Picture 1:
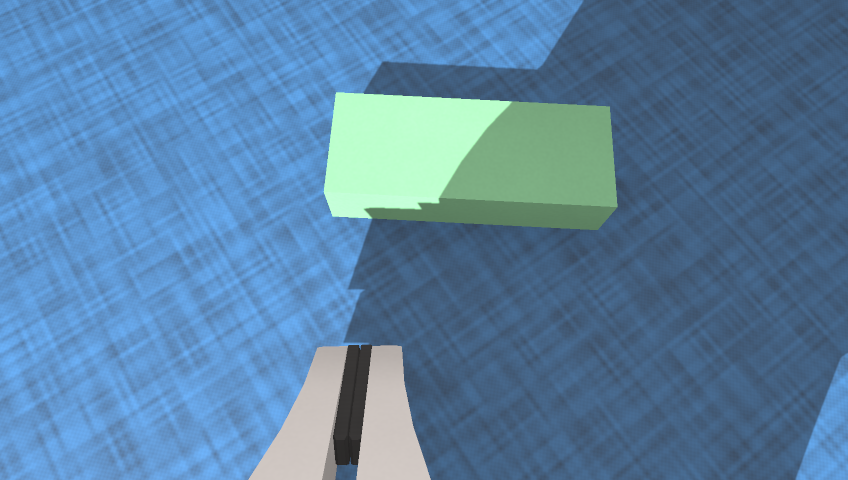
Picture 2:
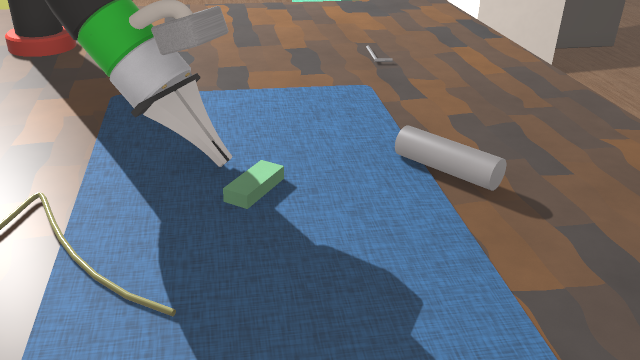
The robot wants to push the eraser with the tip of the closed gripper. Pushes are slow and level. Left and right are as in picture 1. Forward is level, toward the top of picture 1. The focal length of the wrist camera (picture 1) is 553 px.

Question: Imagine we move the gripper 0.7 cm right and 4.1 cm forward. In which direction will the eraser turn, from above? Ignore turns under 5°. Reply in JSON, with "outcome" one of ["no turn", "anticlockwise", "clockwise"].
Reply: {"outcome": "clockwise"}

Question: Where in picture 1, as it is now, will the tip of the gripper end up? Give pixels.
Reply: (402, 166)

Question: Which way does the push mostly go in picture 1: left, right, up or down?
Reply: up
